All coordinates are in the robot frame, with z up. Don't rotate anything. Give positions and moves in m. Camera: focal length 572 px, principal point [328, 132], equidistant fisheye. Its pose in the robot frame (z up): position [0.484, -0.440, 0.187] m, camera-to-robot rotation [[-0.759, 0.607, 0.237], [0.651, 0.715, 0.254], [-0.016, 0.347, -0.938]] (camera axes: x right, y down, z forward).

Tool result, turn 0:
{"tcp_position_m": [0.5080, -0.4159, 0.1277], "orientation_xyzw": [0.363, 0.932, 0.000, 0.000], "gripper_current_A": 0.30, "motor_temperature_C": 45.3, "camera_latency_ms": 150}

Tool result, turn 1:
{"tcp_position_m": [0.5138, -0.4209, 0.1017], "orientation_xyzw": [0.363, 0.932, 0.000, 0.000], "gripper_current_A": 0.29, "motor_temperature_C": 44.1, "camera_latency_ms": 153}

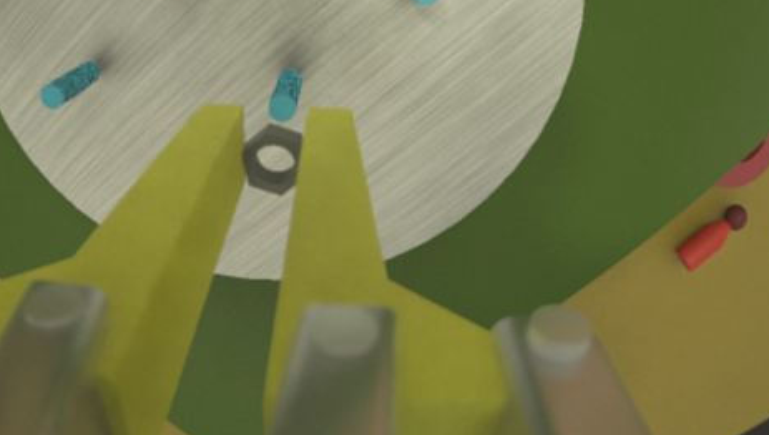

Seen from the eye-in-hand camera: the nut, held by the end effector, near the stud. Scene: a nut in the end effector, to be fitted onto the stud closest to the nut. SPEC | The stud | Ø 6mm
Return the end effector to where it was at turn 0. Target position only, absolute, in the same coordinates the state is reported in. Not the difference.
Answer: [0.5080, -0.4159, 0.1277]

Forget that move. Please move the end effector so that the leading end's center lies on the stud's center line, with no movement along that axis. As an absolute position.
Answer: [0.5148, -0.4218, 0.1017]

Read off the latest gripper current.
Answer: 0.29 A
